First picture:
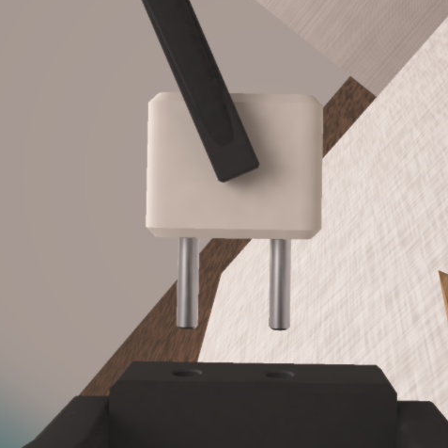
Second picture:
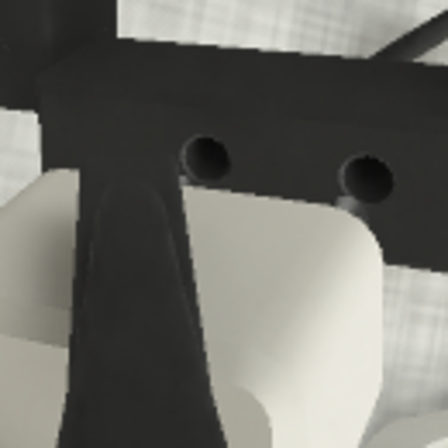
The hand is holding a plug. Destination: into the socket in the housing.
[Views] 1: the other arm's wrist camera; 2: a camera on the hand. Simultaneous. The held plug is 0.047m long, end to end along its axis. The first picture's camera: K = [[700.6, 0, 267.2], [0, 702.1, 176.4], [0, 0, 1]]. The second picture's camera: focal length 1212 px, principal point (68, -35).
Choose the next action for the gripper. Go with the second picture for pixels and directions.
It's lined up and straight, so guide it straight in.
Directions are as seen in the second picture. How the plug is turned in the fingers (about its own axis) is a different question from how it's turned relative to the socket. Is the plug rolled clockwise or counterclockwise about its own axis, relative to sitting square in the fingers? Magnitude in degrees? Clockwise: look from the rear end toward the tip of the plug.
0°
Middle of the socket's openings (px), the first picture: (232, 373)
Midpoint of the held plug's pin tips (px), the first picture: (233, 328)
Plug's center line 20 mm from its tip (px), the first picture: (234, 230)
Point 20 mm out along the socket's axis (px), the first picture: (234, 275)
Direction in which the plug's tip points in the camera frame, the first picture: [-0.02, 1.00, -0.02]
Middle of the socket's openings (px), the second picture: (284, 170)
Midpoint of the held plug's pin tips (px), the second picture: (260, 201)
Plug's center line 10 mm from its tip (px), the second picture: (231, 239)
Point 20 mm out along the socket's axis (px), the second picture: (228, 243)
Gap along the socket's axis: 9.2 mm
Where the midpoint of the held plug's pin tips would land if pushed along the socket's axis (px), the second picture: (284, 170)
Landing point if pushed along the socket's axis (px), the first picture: (232, 373)
